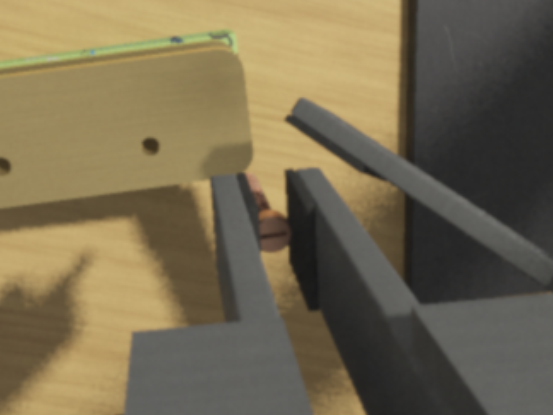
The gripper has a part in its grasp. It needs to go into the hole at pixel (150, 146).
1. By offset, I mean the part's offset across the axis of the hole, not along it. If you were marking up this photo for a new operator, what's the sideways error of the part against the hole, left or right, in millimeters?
Right, 23.0 mm

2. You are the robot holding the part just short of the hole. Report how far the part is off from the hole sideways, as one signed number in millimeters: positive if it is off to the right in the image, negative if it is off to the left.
+23.0 mm

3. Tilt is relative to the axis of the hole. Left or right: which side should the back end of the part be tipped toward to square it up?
Left

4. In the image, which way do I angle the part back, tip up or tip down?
Tip down

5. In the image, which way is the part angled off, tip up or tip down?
Tip up

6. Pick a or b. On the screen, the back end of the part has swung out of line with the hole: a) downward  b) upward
a

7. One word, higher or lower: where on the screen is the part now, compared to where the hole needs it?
higher

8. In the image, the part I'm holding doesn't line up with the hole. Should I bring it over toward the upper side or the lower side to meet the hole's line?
lower

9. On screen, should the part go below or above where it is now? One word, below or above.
below
